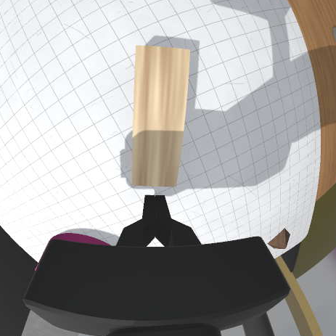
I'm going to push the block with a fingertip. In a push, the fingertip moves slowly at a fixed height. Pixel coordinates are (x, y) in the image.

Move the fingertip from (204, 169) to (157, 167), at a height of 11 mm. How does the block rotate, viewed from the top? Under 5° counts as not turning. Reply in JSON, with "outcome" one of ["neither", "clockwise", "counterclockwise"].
{"outcome": "clockwise"}
